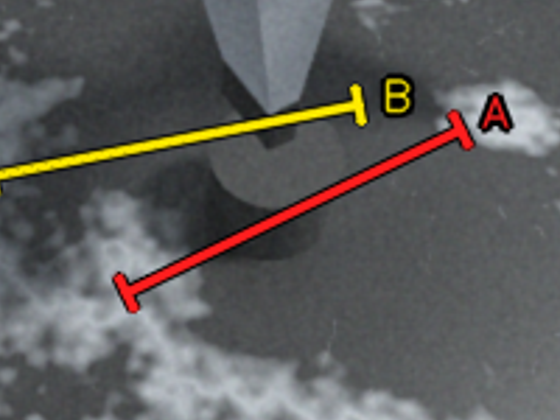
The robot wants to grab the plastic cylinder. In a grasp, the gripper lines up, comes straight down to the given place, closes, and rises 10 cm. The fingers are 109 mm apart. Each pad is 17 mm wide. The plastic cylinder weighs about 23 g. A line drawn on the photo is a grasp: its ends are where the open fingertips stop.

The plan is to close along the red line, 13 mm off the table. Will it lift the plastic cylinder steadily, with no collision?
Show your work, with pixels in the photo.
Open fingertips: [126, 293] and [460, 130]
Way in: clear.
The fingers overlap it by 12 mm from their tips.
Width at the pads: 35 mm
Once gripped, the pads press on it about 10° from head-on.
Weight: about 23 g
Center of mass: [271, 181], 11 mm horizontally from the middle of where it's gripped
The pads can hold that.
Answer: Yes.
